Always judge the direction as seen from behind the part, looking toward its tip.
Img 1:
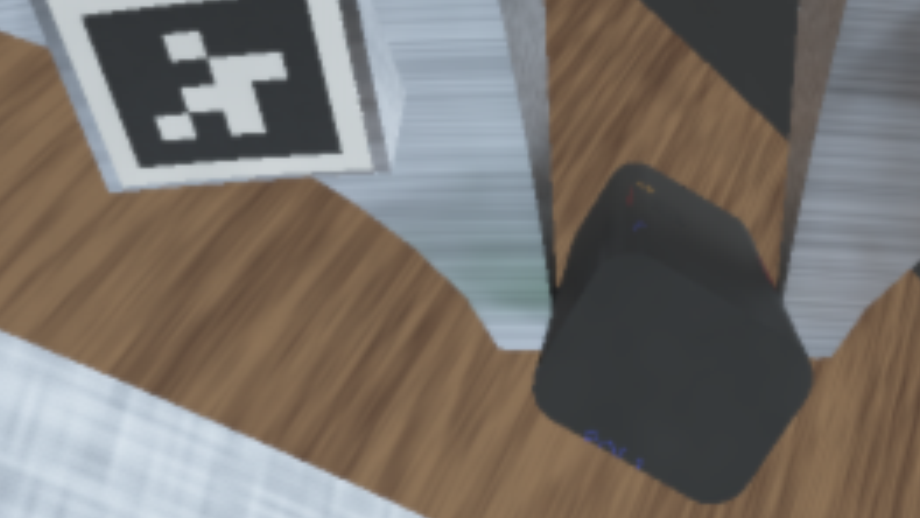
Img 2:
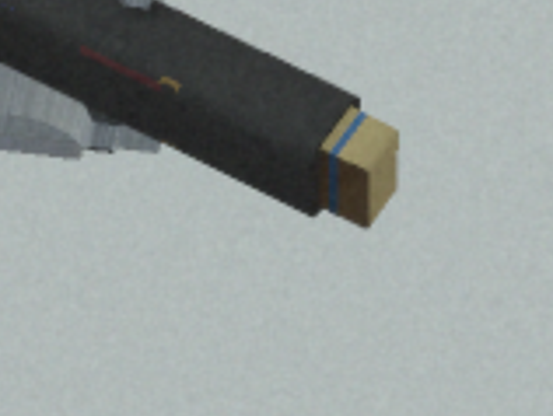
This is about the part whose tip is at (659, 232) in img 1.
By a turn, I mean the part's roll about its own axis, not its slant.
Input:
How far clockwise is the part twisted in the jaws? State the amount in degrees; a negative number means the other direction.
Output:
30
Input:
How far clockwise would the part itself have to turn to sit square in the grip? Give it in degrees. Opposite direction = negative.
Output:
-30
